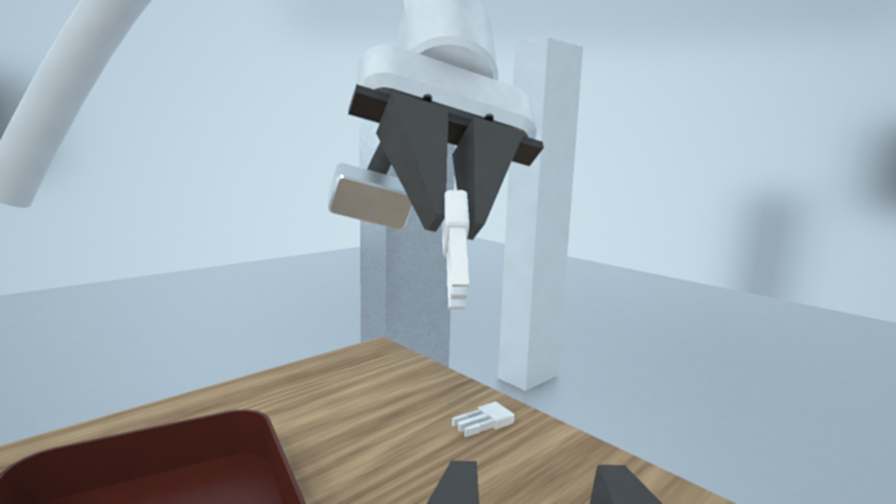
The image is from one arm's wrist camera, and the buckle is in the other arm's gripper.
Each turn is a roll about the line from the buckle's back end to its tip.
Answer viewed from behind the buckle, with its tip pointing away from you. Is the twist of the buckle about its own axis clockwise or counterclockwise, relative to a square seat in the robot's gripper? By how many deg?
19 degrees clockwise
